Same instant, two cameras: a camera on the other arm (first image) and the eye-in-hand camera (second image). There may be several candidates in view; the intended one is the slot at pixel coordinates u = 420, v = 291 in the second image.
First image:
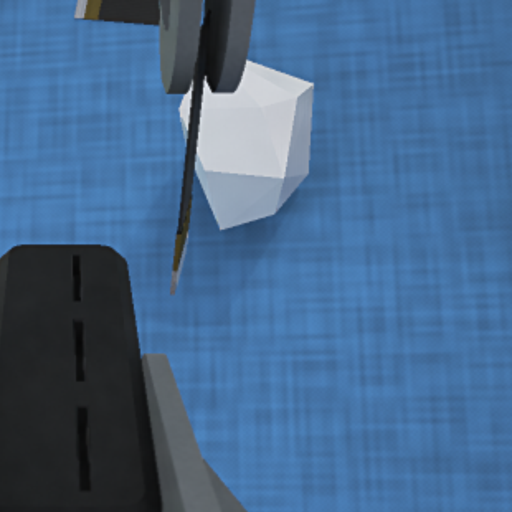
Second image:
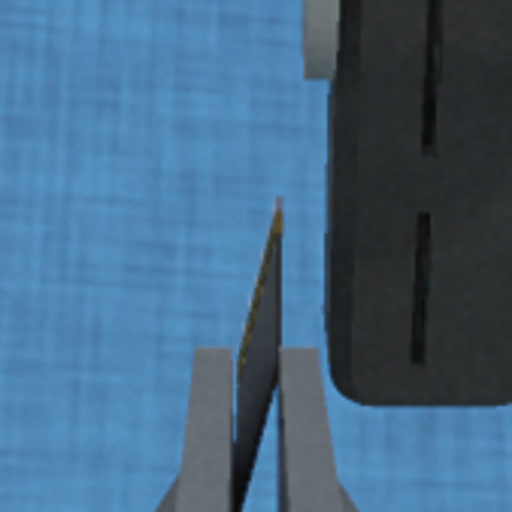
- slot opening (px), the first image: [77, 276]
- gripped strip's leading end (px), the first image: [178, 271]
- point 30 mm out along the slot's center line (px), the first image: [79, 90]
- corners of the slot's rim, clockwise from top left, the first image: [72, 253], [79, 253], [82, 300], [73, 300]
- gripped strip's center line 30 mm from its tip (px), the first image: [199, 79]
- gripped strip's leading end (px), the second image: [260, 271]
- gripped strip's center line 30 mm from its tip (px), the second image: [255, 411]
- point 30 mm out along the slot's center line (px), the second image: [453, 431]
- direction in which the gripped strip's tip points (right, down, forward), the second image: [0.00, -0.47, 0.88]
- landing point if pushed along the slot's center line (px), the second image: [260, 262]
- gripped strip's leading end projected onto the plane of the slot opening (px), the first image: [177, 285]

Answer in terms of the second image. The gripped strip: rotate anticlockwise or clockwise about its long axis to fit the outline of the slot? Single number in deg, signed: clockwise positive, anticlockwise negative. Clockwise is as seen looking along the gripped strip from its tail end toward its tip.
-13

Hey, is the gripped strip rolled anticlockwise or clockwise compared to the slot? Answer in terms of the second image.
clockwise

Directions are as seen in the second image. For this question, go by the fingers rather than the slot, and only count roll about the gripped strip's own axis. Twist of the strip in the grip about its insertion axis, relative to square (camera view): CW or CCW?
CW

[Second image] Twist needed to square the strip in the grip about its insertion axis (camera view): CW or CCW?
CCW

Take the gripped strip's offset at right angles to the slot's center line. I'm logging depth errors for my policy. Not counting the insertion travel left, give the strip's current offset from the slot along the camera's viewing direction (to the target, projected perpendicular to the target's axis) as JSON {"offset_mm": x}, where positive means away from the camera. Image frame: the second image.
{"offset_mm": -5.4}

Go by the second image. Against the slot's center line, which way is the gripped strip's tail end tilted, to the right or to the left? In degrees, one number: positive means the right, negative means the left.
-1

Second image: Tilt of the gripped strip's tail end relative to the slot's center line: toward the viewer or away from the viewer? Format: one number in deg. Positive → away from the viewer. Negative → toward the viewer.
0
